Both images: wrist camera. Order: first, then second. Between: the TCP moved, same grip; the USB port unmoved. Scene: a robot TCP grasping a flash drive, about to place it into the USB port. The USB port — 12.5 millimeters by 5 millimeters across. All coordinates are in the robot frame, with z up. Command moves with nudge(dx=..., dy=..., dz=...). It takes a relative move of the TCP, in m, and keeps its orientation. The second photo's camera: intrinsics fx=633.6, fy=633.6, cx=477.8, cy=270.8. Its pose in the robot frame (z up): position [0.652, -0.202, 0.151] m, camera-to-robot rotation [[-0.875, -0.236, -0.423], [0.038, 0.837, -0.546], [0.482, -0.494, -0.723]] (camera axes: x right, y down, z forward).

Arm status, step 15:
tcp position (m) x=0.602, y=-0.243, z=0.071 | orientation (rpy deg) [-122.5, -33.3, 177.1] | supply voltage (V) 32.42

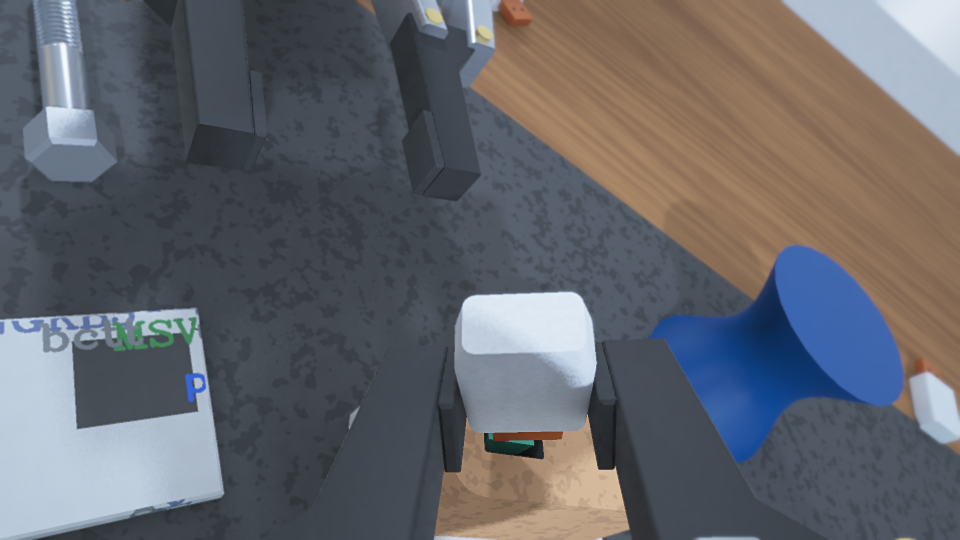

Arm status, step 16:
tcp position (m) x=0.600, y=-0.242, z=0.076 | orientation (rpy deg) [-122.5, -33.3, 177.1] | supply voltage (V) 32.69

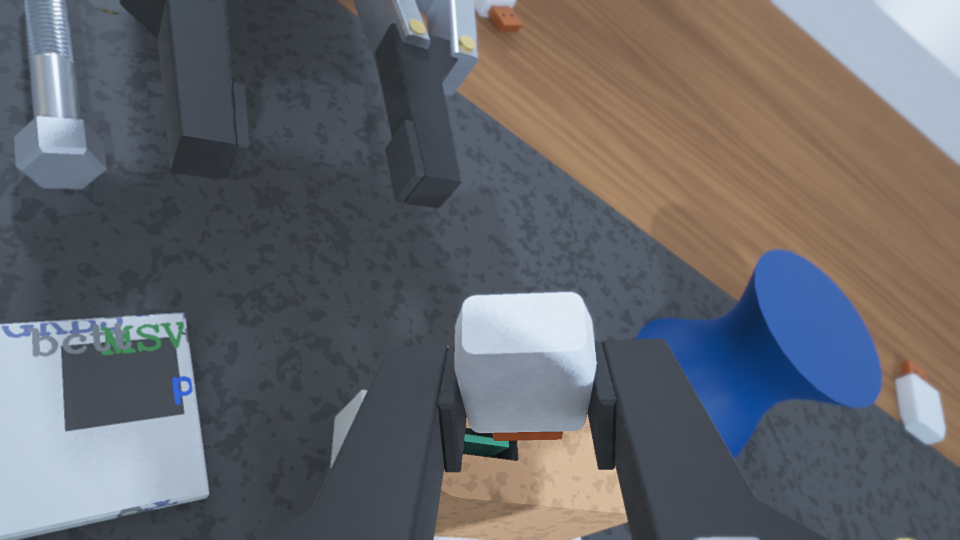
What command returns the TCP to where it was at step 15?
nudge(dx=0.002, dy=-0.001, dz=-0.005)
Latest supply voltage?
32.69 V
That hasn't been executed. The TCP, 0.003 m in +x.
nudge(dx=0.003, dy=0.000, dz=0.000)
